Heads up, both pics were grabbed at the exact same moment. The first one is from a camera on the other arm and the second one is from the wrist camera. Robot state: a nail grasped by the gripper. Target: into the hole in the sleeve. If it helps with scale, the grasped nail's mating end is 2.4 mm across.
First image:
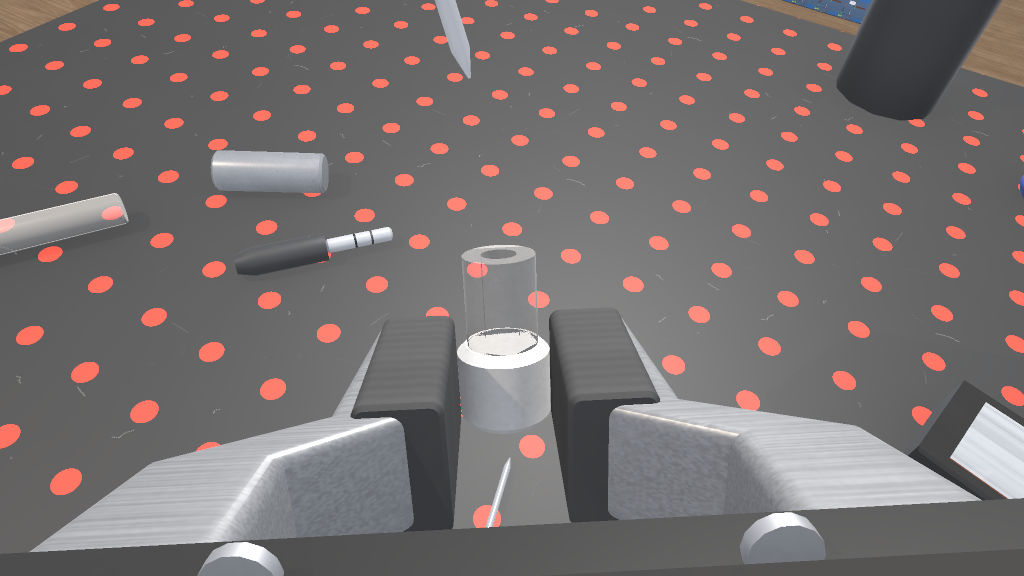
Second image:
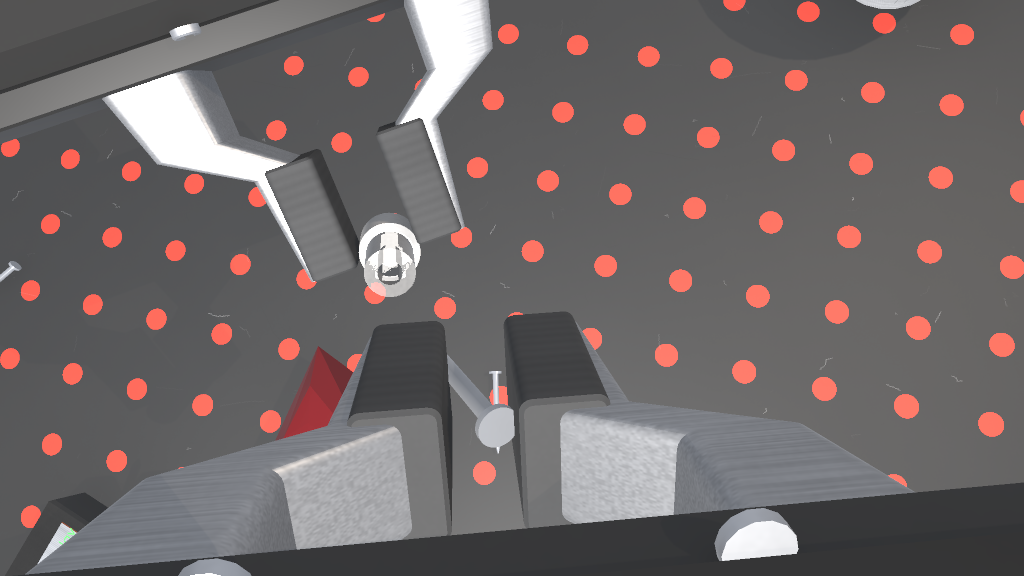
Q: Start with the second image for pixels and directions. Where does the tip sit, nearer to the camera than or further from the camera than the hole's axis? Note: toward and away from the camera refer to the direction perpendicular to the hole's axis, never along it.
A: Further

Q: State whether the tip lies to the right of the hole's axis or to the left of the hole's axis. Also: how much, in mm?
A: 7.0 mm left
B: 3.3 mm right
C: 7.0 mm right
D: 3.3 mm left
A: B

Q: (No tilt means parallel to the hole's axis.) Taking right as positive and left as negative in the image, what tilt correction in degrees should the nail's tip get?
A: 16°

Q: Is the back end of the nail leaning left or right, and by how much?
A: Right, 16°
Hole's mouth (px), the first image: (498, 254)
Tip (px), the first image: (469, 78)
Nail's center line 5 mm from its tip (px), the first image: (457, 38)
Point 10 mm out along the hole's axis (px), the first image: (495, 178)
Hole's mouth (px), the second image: (390, 273)
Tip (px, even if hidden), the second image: (411, 325)
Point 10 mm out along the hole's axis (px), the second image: (390, 290)
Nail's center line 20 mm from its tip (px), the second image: (456, 377)
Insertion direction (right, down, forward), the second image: [-0.17, -0.34, 0.92]
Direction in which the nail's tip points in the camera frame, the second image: [-0.43, -0.31, 0.85]
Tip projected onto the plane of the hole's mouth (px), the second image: (407, 280)
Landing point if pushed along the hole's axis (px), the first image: (479, 249)
